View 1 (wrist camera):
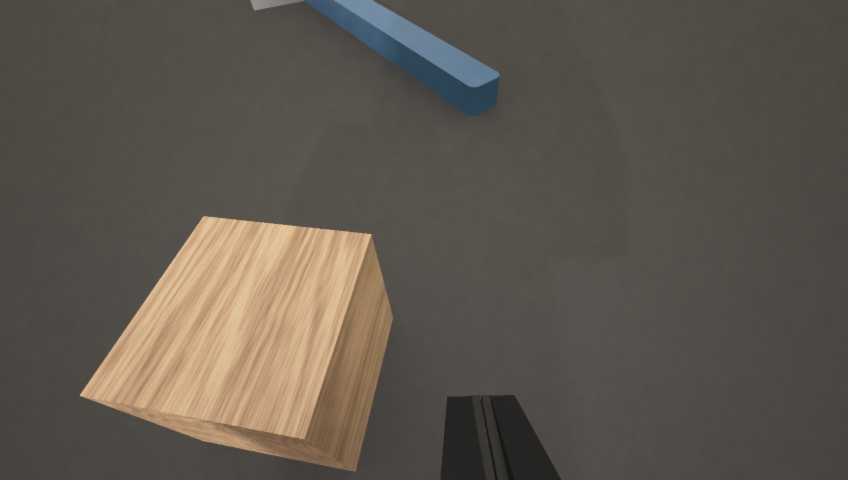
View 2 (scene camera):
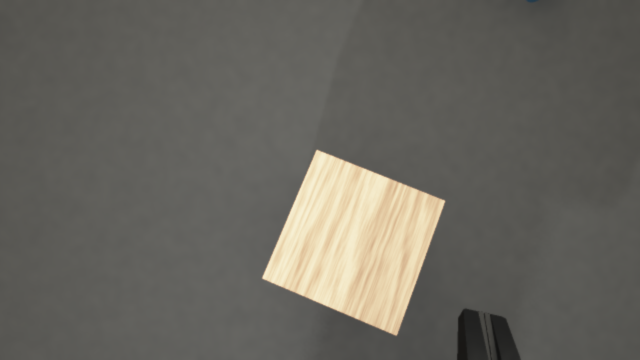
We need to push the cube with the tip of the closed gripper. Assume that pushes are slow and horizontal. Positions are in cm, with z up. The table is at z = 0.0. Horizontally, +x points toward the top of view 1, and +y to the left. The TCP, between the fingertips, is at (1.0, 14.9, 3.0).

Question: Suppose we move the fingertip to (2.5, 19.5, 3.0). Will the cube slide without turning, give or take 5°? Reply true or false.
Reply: true

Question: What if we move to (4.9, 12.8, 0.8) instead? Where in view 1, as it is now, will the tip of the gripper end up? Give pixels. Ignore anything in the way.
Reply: (520, 310)

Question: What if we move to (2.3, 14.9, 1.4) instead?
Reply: (472, 376)

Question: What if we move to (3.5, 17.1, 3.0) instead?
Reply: (401, 321)

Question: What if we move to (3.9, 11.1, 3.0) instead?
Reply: (592, 306)
